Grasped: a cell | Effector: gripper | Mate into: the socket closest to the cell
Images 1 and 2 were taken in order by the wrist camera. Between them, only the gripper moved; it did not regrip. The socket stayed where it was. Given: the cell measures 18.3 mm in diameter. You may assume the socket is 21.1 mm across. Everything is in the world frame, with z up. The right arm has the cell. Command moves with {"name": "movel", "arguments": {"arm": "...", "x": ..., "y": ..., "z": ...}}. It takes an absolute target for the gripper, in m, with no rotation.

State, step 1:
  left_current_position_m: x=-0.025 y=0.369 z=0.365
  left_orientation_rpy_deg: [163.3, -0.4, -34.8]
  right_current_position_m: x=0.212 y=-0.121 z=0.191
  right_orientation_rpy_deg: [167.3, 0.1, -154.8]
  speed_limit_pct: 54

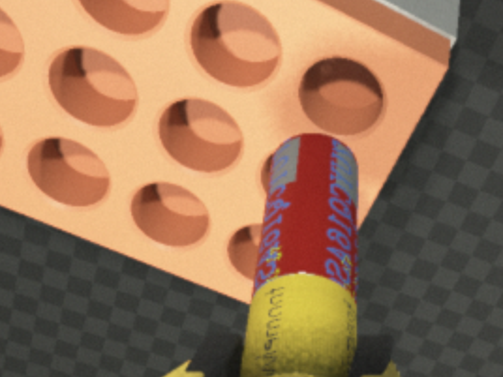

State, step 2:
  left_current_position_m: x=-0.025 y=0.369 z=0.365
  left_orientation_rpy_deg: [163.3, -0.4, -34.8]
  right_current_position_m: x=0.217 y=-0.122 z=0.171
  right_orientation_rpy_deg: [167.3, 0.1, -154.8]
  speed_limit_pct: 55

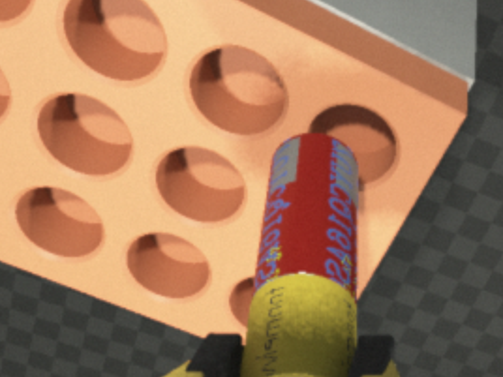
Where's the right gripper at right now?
x=0.217 y=-0.122 z=0.171
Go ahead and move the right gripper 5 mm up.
{"name": "movel", "arguments": {"arm": "right", "x": 0.217, "y": -0.122, "z": 0.176}}
